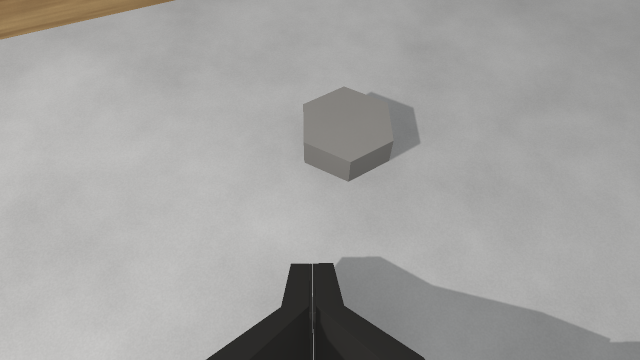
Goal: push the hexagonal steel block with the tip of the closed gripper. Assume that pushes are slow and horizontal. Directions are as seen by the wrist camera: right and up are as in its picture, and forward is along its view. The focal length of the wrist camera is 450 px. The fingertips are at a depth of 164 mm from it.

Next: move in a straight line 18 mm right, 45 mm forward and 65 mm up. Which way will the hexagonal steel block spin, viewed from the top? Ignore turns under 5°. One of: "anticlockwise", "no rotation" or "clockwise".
anticlockwise

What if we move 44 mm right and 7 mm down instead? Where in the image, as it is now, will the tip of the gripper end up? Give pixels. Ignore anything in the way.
[432, 311]
